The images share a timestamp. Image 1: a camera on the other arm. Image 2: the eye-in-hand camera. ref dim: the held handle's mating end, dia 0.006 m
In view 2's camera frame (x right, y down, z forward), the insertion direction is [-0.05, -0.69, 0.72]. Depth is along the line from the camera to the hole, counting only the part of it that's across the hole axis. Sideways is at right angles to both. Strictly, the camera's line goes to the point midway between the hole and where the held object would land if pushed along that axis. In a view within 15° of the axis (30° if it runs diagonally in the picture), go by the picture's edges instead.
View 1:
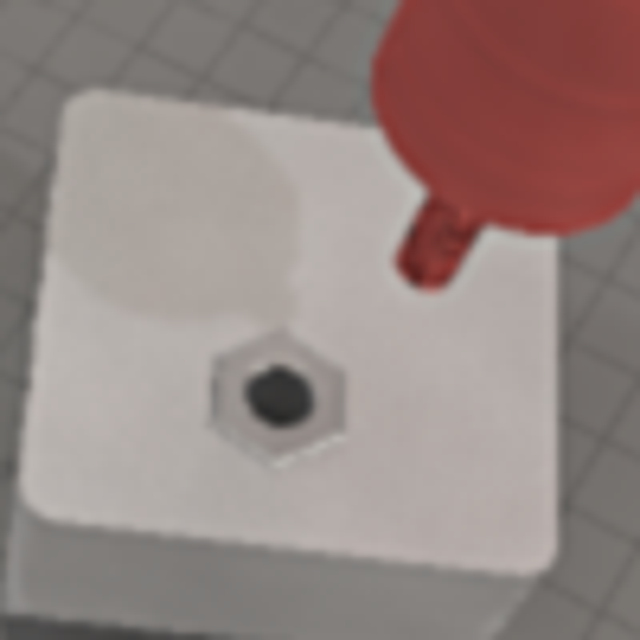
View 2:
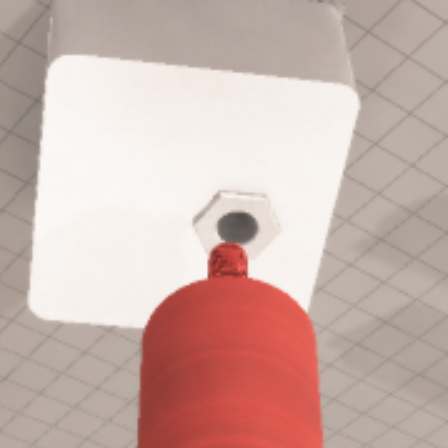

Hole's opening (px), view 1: (280, 395)
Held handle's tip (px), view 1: (423, 266)
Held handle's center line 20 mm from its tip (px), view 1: (500, 133)
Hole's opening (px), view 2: (237, 229)
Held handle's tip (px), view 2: (228, 258)
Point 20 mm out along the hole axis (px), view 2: (244, 306)
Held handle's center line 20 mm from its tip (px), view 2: (228, 335)
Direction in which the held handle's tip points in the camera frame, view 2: [0.00, -0.62, 0.78]
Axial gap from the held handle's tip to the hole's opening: 20.4 mm
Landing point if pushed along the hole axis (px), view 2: (221, 180)
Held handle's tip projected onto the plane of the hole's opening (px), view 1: (375, 369)
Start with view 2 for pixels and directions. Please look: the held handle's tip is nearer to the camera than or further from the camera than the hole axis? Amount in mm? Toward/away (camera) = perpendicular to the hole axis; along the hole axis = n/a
Nearer, 10.0 mm
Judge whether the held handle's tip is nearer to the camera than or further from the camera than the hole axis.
Nearer
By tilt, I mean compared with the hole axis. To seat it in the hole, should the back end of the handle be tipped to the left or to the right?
right
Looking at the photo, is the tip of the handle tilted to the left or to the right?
To the right.
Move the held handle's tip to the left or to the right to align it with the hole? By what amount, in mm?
Right, 1.8 mm
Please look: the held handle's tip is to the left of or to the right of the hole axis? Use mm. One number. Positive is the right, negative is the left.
-1.8
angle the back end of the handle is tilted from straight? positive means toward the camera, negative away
+5°
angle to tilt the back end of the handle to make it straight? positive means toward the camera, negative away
-5°
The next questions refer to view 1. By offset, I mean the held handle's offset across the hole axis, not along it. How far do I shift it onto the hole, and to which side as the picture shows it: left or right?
7.6 mm to the left
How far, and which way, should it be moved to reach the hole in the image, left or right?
7.6 mm left
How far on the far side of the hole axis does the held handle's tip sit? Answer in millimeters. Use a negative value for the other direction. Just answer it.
6.7
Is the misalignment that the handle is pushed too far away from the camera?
Yes
